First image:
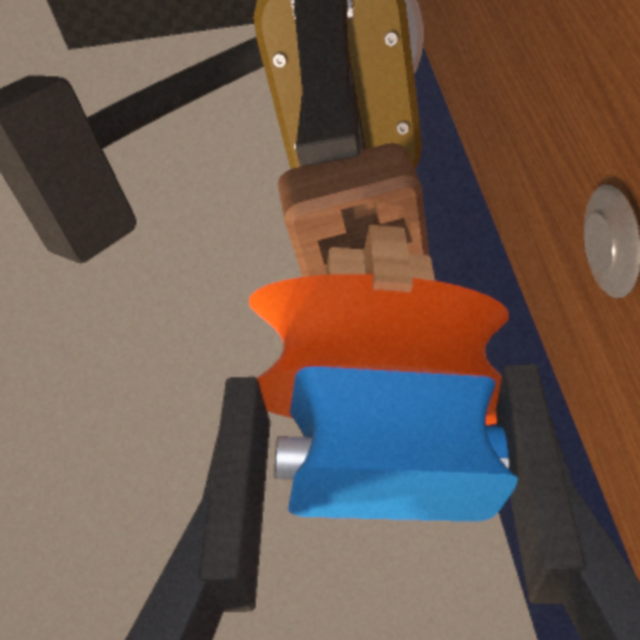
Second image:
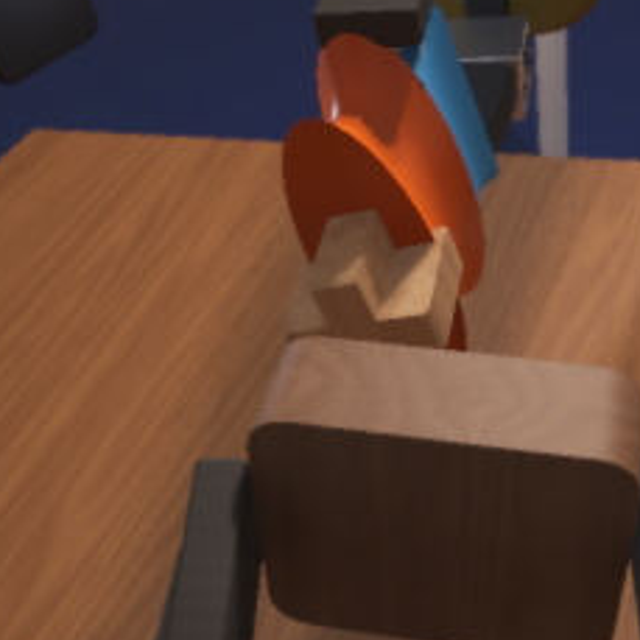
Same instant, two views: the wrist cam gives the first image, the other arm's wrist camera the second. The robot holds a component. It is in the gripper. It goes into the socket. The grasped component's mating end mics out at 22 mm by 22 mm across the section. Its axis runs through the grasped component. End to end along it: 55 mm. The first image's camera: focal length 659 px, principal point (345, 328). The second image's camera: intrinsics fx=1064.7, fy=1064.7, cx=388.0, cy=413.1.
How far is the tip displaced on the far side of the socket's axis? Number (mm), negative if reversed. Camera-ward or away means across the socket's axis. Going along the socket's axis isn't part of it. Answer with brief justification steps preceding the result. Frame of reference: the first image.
The first image: tip at (376, 263), socket at (365, 241)
The second image: tip at (362, 342), socket at (415, 452)
Let g be the gap along the axis, d the offset away from the first image's camera, and s the offset to the right in the first image
s ≈ 0.9 mm
In the first image it looks 5.2 mm out along the axis: 0.67 g + 0.74 d = 5.2
In the second image it looks -10.8 mm across the axis (right is positive): 1.0 d + 0.1 s = -10.8
Solving: g = 19.8 mm, d = -10.9 mm
Answer: -10.9
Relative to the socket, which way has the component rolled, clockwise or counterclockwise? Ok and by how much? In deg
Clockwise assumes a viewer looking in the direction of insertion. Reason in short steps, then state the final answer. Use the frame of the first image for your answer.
Across its tip, its midline runs from (329, 259) to (423, 266)
Matched to the socket, that would run from (329, 270) to (424, 255)
So it's rolled about 19° clockwise
Answer: clockwise, 19°
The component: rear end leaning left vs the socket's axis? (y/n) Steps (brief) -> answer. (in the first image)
Tip at (376, 263)
50 mm back along its center line: (398, 468)
If it were straight, that would be at (441, 461)
The difference has a component of 42.6 px left
At about 5.98 px/mm, that's 42.6 / 5.98 = 7.1 mm
Its rear end leans asin(7.1 / 50) = 8° that way, so its tip points right
Answer: yes
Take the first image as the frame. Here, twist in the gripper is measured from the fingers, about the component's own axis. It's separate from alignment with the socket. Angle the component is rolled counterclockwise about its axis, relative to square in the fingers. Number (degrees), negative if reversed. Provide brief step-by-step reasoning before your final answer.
Across its tip, its midline runs from (329, 259) to (423, 266)
Square in the fingers, that would run from (329, 266) to (424, 259)
So it's rolled about 12° clockwise
Answer: -12
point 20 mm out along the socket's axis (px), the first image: (383, 297)
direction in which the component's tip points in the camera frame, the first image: [-0.04, -0.75, 0.66]
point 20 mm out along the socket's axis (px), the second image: (441, 350)
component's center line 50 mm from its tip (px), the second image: (420, 124)
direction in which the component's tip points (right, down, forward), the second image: [-0.18, 0.76, -0.62]
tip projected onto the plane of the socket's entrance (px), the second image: (328, 441)
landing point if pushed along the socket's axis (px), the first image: (359, 207)
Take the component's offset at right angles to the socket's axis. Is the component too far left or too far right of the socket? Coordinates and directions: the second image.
left
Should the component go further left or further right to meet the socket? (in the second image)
right
